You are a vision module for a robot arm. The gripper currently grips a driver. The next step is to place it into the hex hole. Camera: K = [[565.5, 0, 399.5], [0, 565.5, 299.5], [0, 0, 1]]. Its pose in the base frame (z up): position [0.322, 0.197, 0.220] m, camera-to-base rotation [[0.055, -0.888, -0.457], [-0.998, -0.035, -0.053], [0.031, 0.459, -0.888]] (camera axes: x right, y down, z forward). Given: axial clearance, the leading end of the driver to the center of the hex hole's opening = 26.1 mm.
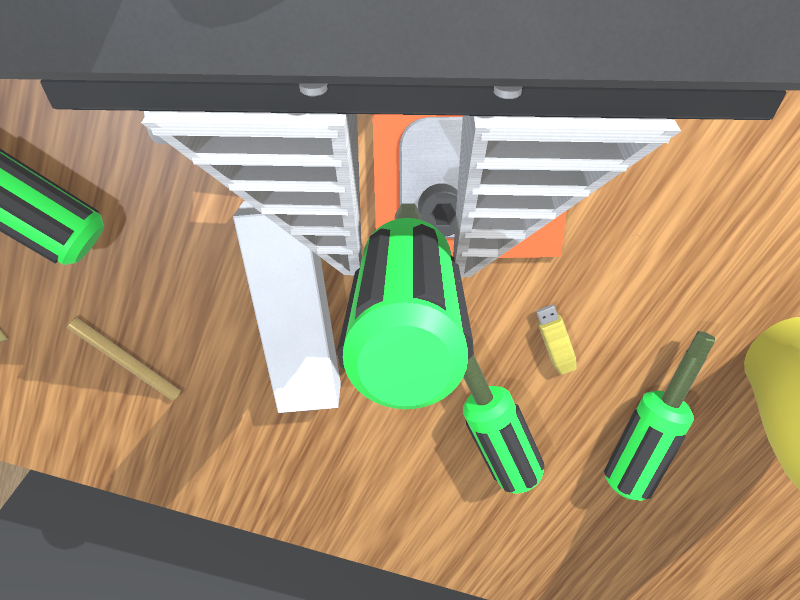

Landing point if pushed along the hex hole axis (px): [404, 191]
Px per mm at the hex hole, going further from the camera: 2.5
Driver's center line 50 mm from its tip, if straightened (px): [416, 279]
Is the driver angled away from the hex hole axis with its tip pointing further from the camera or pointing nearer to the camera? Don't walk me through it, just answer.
Further
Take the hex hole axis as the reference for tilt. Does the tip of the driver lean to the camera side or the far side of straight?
It leans to the far side, by 2°.
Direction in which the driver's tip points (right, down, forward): [0.02, -0.44, 0.90]
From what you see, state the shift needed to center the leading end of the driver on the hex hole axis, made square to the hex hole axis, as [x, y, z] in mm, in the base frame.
[-8.5, -14.9, 0.0]
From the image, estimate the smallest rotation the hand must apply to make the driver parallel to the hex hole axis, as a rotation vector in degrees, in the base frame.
[3, -1, 0]
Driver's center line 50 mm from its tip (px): [406, 276]
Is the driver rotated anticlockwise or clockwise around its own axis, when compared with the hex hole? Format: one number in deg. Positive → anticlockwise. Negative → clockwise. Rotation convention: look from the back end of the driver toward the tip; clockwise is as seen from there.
-1
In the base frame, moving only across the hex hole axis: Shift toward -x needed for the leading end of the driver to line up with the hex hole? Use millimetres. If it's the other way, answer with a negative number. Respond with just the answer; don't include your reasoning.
9
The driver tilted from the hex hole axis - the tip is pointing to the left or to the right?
Right
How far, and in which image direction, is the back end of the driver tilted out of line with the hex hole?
3° to the left
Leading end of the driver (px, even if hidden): [408, 214]
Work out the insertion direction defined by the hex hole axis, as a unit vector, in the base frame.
[0.00, 0.00, -1.00]
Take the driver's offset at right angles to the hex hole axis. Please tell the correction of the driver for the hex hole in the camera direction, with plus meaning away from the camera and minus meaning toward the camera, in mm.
+12 mm
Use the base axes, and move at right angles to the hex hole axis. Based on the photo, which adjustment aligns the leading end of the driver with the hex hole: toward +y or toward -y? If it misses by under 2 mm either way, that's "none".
-y
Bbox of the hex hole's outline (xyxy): [431, 204, 455, 225]
